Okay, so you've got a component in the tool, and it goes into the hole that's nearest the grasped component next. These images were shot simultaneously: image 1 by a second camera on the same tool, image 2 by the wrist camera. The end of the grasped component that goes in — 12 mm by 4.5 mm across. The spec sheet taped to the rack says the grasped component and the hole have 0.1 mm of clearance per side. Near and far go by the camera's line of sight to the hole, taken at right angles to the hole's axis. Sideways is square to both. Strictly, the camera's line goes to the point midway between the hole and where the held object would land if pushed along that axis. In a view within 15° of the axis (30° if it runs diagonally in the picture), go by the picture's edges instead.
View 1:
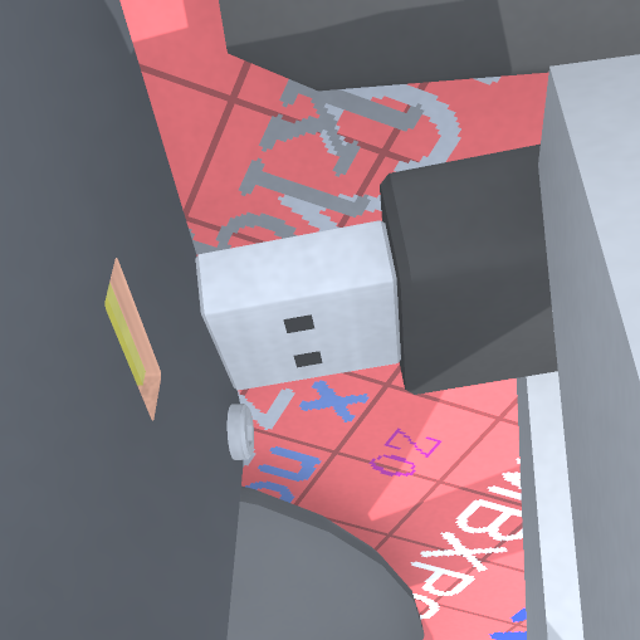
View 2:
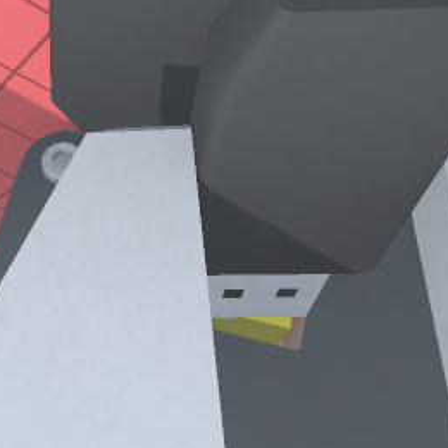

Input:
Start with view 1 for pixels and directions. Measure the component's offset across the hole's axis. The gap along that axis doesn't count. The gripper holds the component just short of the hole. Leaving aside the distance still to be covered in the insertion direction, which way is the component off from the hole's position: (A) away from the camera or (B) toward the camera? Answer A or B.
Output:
B
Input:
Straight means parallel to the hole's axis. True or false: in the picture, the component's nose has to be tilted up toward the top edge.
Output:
True
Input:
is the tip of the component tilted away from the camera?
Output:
no
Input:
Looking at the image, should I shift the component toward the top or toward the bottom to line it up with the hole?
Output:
Shift it toward the bottom of the image.
